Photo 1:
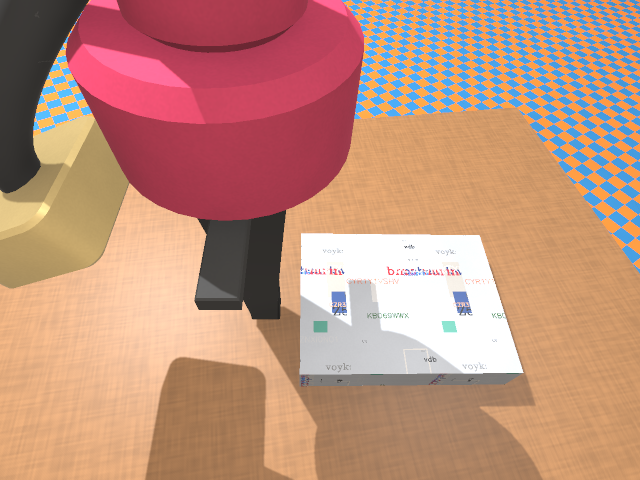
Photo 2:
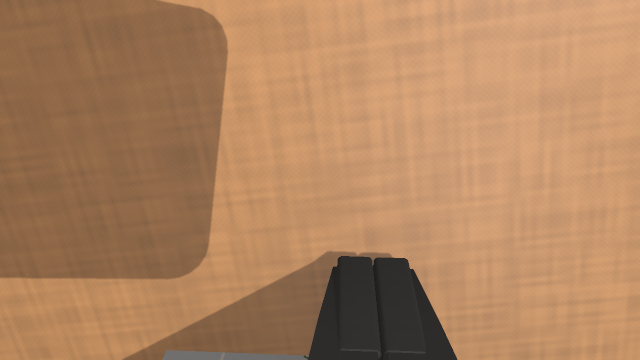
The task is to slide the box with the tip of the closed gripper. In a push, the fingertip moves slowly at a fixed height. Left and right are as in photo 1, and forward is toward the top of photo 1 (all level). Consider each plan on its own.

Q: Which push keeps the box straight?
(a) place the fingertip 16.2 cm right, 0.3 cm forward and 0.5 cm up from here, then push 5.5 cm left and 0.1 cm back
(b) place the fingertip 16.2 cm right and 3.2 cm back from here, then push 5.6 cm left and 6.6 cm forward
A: (a)

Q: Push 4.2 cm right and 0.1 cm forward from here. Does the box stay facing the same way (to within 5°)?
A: Yes.

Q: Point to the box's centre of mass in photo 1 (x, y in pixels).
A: [397, 304]

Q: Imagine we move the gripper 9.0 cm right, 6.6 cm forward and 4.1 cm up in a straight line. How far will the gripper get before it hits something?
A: About 1.6 cm

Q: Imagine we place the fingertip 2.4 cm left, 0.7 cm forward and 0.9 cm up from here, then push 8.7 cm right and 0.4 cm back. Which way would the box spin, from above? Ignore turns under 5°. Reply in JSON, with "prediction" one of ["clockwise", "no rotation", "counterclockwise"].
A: {"prediction": "no rotation"}

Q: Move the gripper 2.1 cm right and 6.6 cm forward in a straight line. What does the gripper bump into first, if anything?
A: The box

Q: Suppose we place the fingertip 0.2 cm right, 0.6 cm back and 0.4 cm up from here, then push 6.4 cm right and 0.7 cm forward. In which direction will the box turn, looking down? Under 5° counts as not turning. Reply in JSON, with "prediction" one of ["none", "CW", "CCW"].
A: {"prediction": "none"}

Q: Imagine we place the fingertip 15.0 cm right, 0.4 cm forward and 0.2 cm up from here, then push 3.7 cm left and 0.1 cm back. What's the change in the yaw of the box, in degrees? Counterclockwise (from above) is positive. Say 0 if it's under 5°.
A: 0

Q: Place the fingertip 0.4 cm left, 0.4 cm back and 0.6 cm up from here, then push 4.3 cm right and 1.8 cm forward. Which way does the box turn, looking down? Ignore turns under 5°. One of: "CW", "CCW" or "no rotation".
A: CW

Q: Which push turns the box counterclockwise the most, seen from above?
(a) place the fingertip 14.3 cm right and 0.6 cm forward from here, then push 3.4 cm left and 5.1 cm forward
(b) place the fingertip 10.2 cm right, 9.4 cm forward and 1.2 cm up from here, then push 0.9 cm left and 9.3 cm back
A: (a)

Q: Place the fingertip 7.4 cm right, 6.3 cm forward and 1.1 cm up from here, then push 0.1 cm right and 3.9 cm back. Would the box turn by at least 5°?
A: No.

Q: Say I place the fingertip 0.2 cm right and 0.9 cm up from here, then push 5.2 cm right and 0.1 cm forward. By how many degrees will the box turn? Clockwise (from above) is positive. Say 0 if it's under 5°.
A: 0
